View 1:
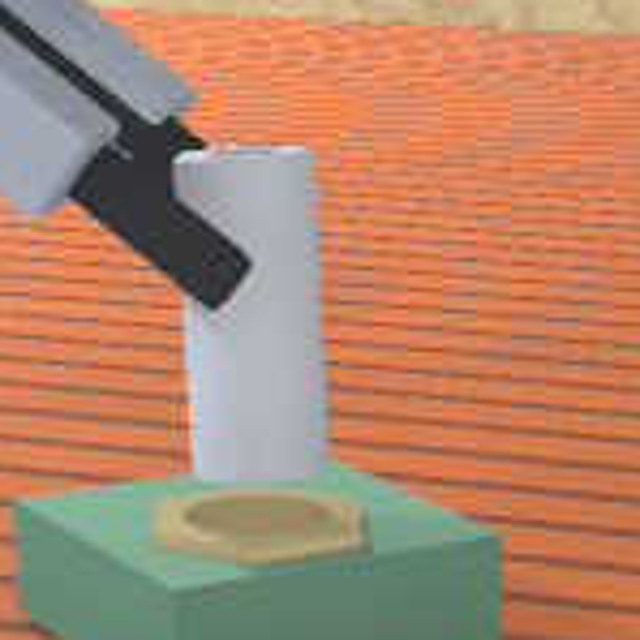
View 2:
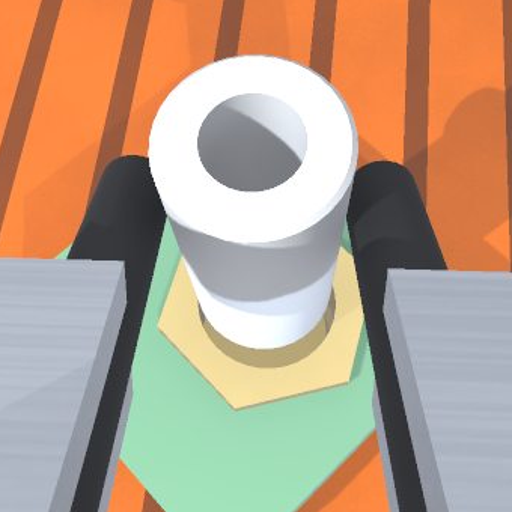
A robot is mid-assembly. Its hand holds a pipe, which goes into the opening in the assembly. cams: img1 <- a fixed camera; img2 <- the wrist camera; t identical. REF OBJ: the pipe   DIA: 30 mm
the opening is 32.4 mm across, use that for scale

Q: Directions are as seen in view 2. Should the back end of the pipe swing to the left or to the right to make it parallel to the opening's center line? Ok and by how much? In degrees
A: 2° right
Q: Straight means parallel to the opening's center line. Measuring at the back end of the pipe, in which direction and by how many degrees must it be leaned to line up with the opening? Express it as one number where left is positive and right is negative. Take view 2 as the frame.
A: -2°
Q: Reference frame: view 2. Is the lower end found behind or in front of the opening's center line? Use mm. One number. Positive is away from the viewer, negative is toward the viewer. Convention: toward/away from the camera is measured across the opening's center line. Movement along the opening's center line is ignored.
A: 0.5
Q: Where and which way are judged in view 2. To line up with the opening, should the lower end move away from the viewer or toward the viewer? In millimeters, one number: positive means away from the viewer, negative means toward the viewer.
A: -0.5
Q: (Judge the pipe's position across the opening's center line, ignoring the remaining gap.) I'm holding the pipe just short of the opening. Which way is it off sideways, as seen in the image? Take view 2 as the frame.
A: Left.
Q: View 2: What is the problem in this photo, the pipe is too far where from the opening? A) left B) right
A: A
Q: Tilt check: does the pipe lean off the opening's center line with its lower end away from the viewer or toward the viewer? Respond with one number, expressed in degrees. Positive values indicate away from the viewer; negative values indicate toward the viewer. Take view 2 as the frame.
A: 4
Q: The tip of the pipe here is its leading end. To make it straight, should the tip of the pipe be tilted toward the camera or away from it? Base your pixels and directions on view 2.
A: The tip should be tilted 4° toward the camera.
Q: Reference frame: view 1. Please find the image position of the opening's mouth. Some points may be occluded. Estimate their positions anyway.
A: (257, 515)
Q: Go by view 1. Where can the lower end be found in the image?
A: (261, 468)
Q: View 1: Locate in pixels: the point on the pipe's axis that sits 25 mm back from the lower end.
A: (254, 356)
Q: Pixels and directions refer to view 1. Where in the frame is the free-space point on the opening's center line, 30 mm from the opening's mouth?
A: (257, 383)
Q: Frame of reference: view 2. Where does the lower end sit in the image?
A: (263, 282)
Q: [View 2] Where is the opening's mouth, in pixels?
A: (266, 300)
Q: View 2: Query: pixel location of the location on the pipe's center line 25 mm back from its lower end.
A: (260, 245)
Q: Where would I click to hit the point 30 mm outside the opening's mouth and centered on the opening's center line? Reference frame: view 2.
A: (270, 251)
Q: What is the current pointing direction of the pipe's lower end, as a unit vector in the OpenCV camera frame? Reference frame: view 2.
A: [0.07, 0.37, 0.93]
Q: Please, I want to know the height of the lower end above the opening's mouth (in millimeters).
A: 10.6
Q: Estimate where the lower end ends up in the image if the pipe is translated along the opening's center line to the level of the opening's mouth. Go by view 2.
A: (262, 298)
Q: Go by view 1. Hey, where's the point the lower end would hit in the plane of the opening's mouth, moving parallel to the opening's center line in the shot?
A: (261, 514)
